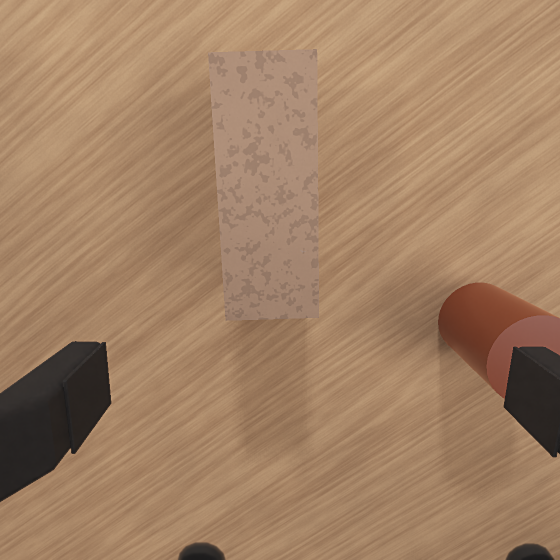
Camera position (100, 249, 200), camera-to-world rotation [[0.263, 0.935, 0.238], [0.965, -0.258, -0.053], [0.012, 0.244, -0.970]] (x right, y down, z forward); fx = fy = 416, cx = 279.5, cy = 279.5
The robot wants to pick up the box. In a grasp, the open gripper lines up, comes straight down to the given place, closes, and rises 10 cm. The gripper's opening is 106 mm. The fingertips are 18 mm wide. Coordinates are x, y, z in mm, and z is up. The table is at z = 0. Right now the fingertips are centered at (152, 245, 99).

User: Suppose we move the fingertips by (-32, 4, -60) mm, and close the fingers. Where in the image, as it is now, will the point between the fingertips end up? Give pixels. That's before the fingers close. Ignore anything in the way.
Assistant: (287, 228)

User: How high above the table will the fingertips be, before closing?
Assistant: 40 mm

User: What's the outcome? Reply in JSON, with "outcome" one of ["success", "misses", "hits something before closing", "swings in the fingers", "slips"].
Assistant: {"outcome": "success"}

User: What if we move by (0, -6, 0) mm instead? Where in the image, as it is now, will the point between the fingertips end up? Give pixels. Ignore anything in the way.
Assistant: (289, 380)

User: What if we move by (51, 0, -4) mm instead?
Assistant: (350, 516)
